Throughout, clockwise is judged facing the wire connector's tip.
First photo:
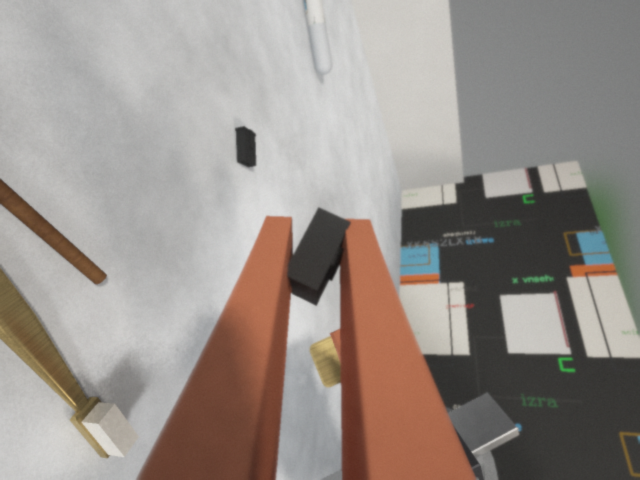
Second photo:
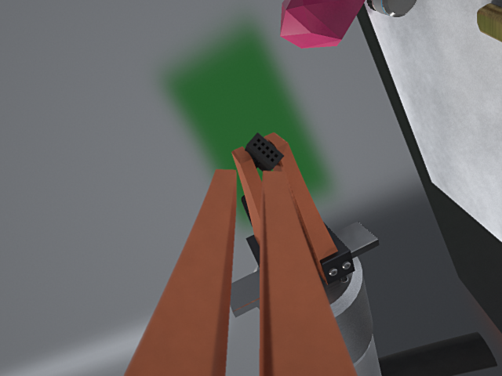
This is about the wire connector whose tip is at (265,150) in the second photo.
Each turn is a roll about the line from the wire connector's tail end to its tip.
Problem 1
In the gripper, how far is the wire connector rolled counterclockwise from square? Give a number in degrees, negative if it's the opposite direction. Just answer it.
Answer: 24.1
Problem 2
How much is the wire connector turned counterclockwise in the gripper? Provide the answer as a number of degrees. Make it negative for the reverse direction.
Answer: 24.1
